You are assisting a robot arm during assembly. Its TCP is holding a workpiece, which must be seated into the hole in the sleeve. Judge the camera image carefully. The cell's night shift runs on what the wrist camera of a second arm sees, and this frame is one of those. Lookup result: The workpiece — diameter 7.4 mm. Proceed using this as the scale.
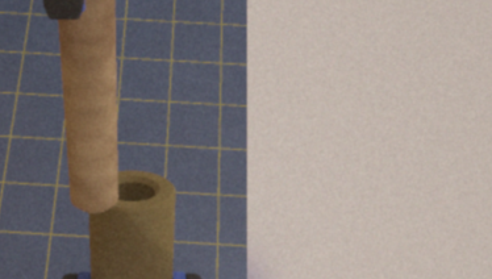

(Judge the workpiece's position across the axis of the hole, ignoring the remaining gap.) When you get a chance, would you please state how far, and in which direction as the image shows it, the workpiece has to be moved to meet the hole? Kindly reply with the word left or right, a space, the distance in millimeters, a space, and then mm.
right 6.1 mm
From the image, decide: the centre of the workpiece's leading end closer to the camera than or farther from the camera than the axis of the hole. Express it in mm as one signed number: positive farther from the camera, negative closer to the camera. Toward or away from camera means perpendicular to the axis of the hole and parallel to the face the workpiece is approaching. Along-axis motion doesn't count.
-8.0
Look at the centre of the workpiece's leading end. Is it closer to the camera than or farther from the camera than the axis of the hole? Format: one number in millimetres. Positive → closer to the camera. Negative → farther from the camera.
8.0
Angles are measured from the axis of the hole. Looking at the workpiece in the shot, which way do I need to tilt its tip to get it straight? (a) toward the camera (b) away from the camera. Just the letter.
a
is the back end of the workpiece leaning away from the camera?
no
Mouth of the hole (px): (131, 188)
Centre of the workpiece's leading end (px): (94, 203)
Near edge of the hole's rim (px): (132, 199)
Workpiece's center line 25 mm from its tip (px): (88, 51)
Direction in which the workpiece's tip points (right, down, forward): [-0.01, 0.77, 0.64]
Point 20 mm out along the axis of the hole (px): (131, 70)
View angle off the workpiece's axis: 54°
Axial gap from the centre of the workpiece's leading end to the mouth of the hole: 1.5 mm
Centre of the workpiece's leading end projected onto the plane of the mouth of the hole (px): (94, 211)
